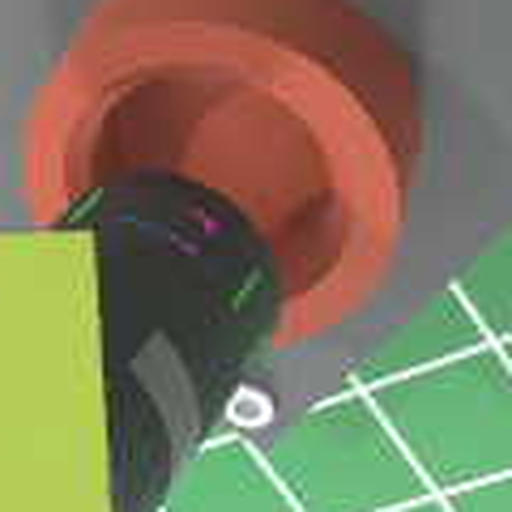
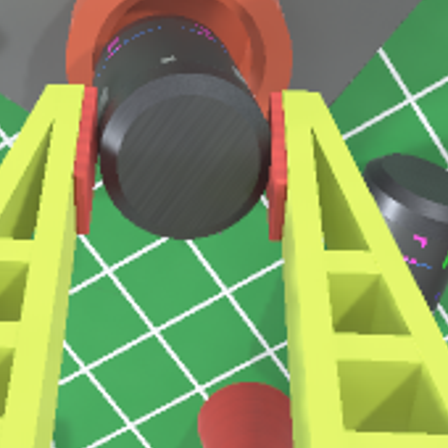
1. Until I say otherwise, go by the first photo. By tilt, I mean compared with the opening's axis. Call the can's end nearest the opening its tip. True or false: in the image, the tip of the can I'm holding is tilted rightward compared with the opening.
True

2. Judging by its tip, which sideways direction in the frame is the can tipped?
Right

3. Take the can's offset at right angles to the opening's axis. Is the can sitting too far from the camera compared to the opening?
Yes
